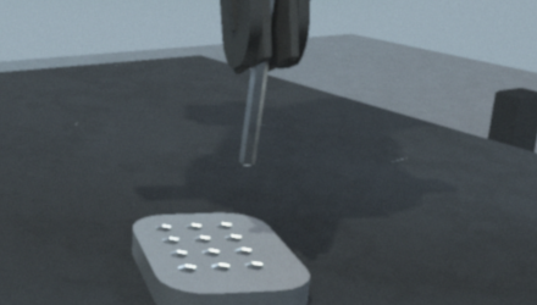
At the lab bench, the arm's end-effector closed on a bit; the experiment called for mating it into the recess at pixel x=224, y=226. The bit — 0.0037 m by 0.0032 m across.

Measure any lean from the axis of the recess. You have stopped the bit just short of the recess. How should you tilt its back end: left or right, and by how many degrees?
Left, 3°
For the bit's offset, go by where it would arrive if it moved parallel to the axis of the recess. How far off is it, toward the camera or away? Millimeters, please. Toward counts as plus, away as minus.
+6.7 mm
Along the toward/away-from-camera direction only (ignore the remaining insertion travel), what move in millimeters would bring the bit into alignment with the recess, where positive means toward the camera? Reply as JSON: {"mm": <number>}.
{"mm": -6.7}
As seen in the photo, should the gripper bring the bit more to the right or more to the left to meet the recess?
It should bring it more to the left.
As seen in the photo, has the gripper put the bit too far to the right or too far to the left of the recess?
It has put it too far to the right.
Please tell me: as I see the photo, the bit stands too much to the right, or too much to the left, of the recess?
Too much to the right
